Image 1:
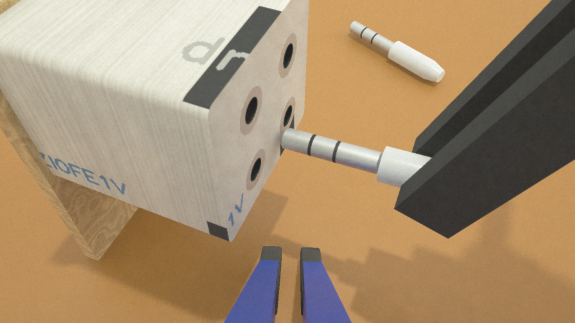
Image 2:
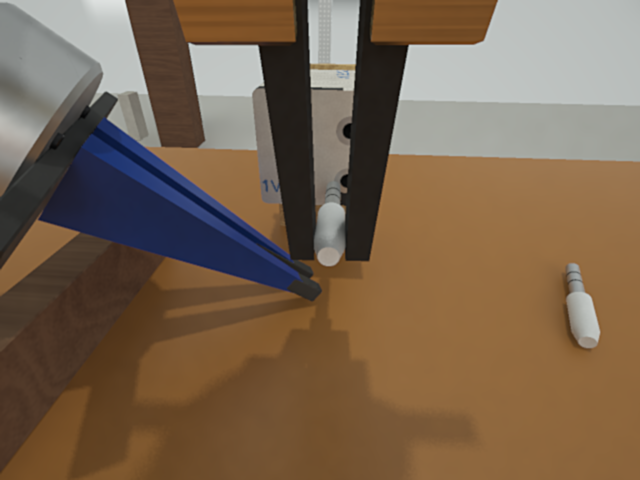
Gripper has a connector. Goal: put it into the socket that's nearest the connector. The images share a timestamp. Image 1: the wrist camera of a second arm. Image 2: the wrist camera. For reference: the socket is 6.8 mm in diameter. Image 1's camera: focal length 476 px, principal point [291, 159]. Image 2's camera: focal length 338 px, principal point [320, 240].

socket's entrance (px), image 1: [287, 115]
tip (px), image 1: [283, 137]
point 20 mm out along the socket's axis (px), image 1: [351, 135]
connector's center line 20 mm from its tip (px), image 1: [347, 154]
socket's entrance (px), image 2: [347, 181]
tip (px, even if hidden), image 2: [333, 187]
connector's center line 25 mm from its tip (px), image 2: [331, 209]
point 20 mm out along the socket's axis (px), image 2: [348, 201]
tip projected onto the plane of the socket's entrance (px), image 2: [333, 186]
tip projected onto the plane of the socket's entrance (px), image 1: [279, 136]
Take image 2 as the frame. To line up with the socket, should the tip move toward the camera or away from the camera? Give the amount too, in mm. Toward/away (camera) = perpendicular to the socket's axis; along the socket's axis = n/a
toward, 2 mm
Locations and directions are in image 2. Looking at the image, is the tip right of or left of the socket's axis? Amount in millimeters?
left, 6 mm
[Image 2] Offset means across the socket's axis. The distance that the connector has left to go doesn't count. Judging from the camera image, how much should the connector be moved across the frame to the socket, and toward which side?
6 mm toward the right
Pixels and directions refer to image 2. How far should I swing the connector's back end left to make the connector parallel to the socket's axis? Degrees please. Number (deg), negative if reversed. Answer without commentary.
-1
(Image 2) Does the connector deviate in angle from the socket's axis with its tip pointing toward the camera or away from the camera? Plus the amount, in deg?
away, 4°
